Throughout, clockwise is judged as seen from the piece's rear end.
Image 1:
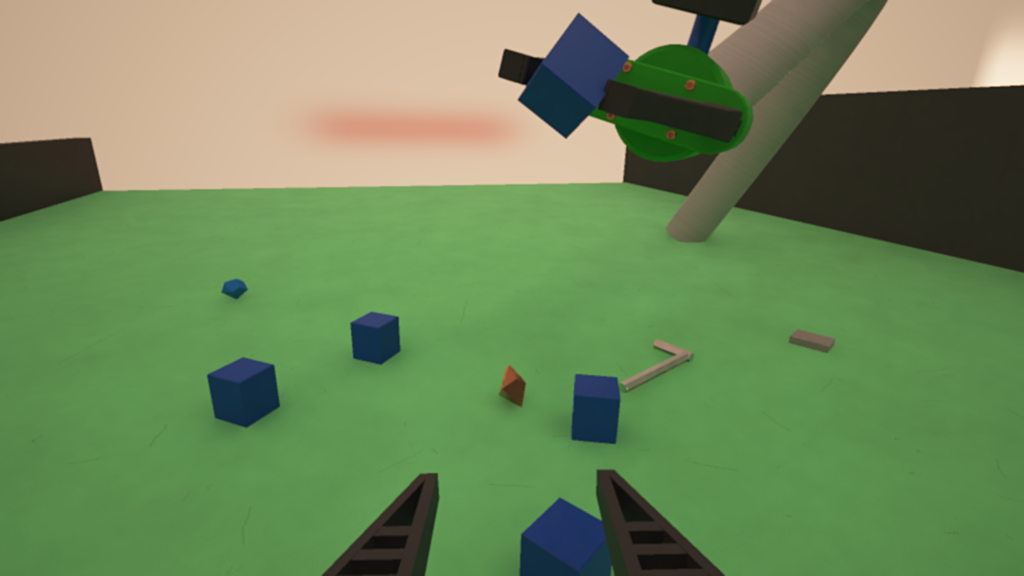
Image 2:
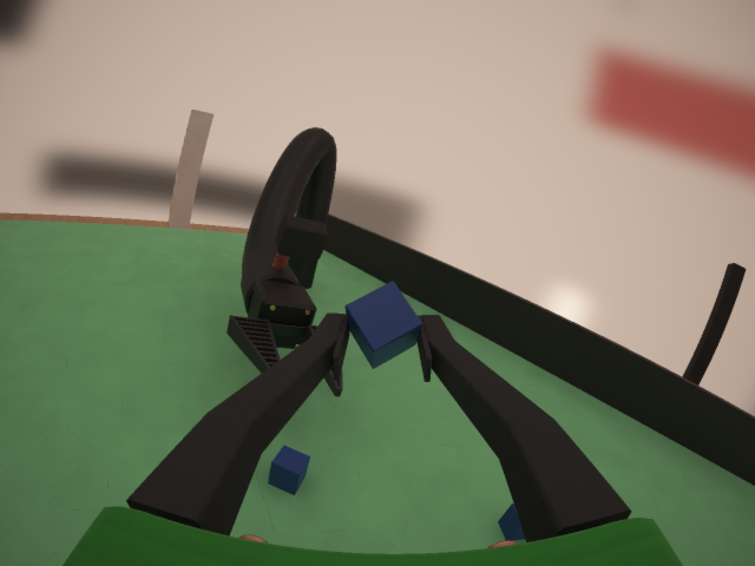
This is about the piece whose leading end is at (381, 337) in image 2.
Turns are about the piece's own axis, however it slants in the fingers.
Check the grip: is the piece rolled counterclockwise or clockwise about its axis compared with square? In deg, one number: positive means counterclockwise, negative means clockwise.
32
